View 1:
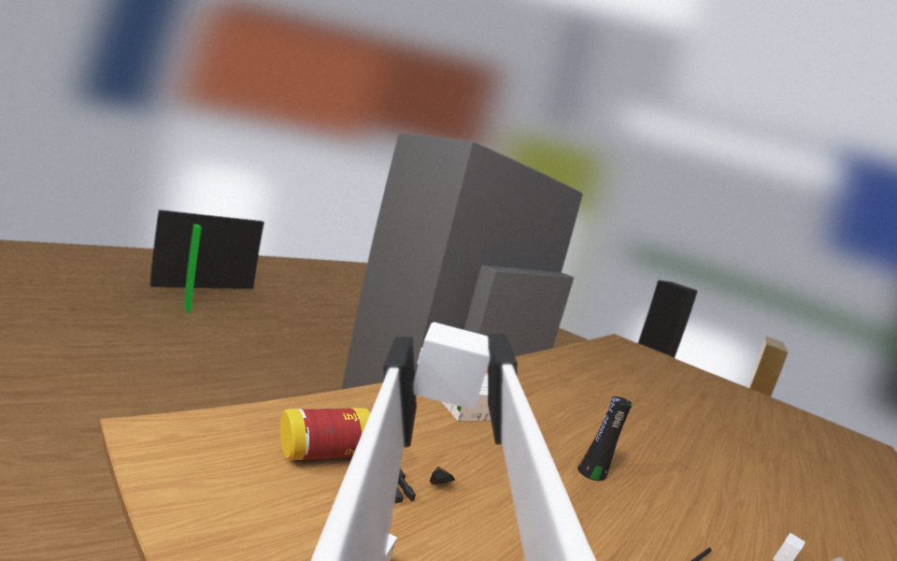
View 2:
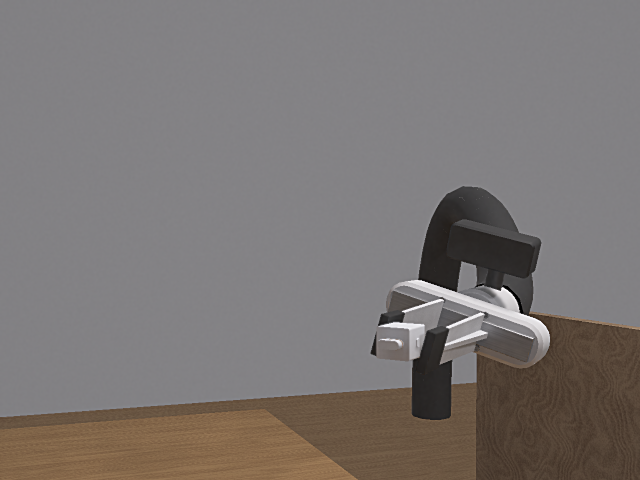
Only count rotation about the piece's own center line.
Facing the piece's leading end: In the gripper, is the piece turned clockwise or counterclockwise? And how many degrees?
16° counterclockwise
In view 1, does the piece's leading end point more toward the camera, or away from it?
Away
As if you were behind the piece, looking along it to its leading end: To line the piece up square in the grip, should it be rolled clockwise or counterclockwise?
Counterclockwise
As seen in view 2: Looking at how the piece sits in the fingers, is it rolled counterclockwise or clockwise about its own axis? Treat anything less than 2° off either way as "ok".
Counterclockwise
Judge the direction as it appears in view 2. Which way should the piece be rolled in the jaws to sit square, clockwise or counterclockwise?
Clockwise
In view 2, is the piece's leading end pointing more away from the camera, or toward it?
Toward
